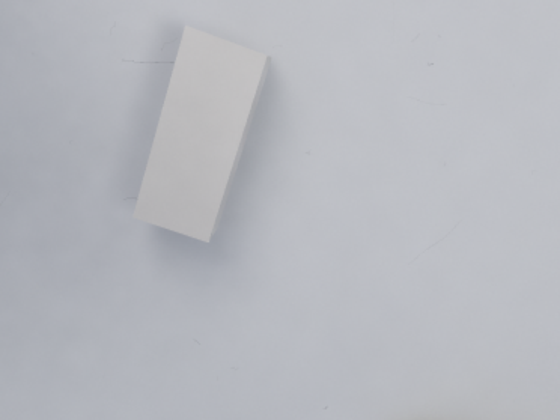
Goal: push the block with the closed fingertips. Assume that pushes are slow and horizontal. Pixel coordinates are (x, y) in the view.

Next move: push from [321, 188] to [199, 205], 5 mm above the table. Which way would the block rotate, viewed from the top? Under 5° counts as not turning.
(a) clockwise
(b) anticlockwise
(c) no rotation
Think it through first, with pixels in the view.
In the view, it goes mostly left.
The center of mass is at [203, 136].
The push's line passes below the center of mass.
Pushing left, below the center of mass, turns it clockwise.
Answer: a
